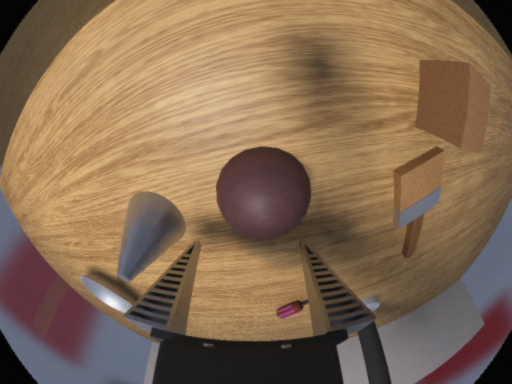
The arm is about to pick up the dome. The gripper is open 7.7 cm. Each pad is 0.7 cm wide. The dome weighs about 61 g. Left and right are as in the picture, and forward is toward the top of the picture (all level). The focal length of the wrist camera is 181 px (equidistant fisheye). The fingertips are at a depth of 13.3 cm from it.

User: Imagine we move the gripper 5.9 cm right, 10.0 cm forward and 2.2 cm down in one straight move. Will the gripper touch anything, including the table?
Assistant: Yes

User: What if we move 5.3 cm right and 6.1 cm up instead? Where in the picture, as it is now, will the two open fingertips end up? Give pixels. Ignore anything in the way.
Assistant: (274, 322) and (387, 299)

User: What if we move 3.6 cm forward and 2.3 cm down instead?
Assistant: (199, 189) and (299, 189)

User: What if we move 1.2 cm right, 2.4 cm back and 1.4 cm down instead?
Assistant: (221, 250) and (304, 249)

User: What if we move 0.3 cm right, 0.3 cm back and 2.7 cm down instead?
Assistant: (210, 223) and (296, 223)
